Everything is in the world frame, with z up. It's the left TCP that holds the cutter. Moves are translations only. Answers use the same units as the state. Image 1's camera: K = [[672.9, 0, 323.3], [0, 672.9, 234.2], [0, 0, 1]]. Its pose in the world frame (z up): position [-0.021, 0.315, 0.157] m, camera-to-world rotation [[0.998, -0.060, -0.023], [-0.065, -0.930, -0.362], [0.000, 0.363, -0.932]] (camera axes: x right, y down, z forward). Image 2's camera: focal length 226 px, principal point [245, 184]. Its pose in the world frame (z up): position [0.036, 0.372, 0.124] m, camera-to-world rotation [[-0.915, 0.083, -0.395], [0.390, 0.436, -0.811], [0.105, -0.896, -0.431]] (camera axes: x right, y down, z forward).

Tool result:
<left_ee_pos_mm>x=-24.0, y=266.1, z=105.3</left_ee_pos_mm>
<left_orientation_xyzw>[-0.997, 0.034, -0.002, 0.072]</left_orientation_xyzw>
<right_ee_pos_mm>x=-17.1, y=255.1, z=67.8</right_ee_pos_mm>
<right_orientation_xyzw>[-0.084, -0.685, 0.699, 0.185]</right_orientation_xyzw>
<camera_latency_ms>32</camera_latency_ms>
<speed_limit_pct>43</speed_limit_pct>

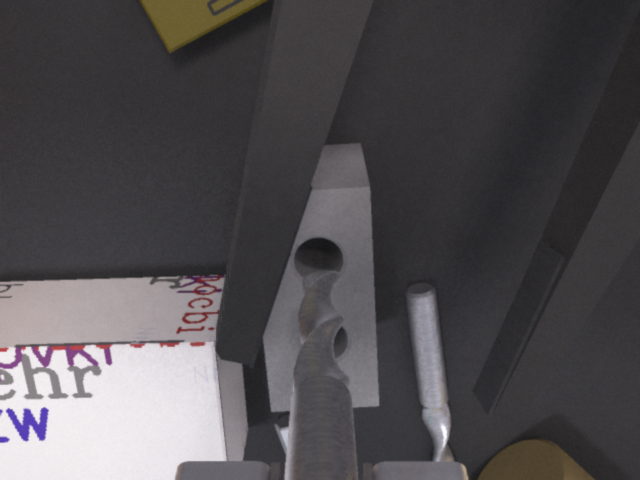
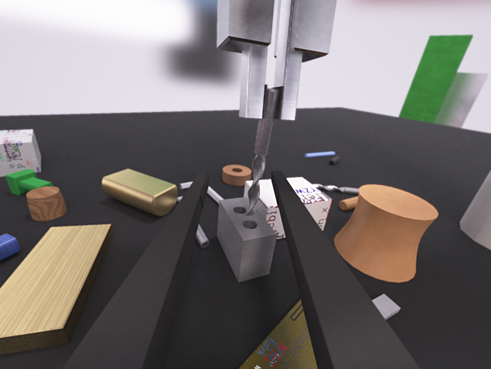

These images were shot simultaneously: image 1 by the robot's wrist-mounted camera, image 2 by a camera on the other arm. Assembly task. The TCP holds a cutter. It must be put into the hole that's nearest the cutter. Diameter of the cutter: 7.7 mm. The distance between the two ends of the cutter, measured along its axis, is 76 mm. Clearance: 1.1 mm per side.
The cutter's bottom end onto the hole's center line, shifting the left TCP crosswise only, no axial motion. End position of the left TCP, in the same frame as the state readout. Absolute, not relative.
x=-24.7, y=266.2, z=105.3

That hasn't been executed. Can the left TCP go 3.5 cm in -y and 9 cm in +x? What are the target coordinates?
x=66.0, y=231.1, z=105.3
